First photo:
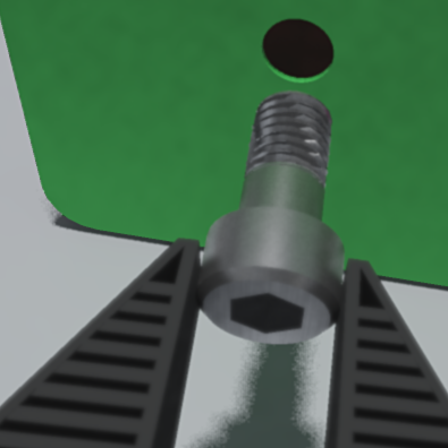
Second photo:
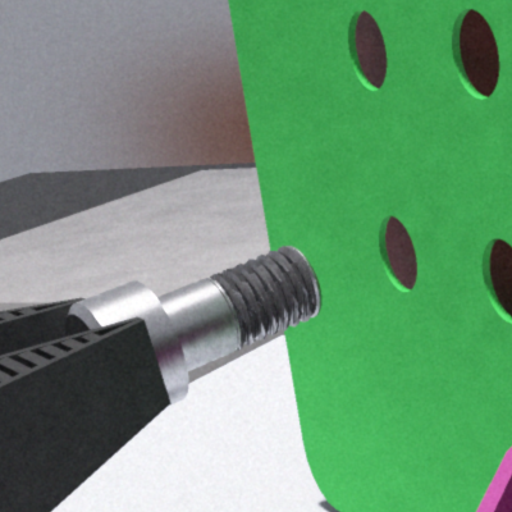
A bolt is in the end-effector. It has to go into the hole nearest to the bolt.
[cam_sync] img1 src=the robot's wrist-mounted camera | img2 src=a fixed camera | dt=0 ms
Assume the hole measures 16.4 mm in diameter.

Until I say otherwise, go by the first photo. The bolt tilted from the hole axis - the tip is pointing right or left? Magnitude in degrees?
4° left
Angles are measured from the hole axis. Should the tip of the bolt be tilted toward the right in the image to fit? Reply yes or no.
yes
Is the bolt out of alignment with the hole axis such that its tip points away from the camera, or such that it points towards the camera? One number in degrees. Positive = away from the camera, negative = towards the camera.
-7
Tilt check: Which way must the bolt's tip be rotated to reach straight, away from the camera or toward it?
The tip must be rotated 7° away from the camera.
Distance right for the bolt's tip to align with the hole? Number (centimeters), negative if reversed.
-0.24
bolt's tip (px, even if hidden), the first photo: (293, 117)
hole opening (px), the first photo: (297, 51)
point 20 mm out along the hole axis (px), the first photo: (284, 106)
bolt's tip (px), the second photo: (302, 280)
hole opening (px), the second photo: (397, 254)
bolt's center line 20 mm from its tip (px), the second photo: (215, 316)
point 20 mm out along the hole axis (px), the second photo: (312, 275)
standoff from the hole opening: 2.33 cm
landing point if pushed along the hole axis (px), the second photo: (403, 254)
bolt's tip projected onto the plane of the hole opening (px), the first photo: (308, 52)
